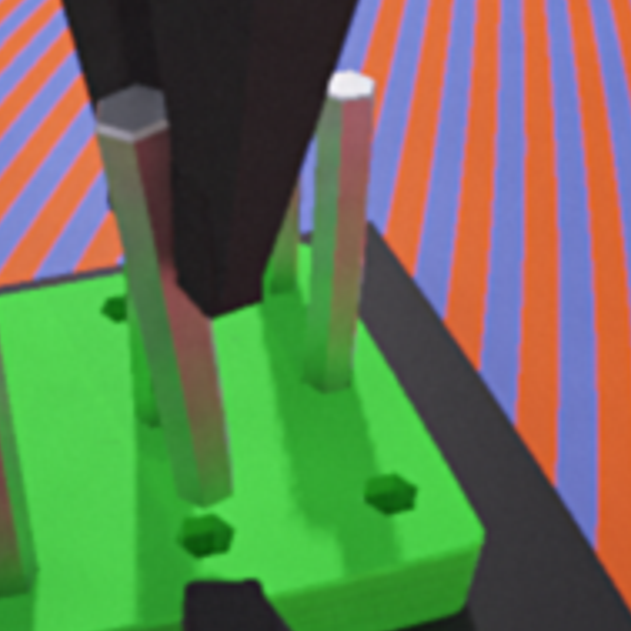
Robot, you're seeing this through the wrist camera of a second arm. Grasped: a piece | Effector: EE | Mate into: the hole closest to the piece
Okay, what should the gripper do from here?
Swing the piece's tail end 6° right and 9° to the far side, pivoting on its lower end. Turn it 13° clockwise, as seen from its tail end. Shift the piece 1 mm to the near side. Then push it straight in.
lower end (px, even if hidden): (206, 485)
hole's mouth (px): (205, 535)
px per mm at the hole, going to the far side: 4.9
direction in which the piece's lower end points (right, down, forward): [0.21, 0.66, 0.72]
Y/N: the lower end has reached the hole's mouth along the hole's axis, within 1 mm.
no
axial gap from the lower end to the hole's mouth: 11 mm
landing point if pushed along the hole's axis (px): (206, 531)
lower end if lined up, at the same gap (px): (205, 489)
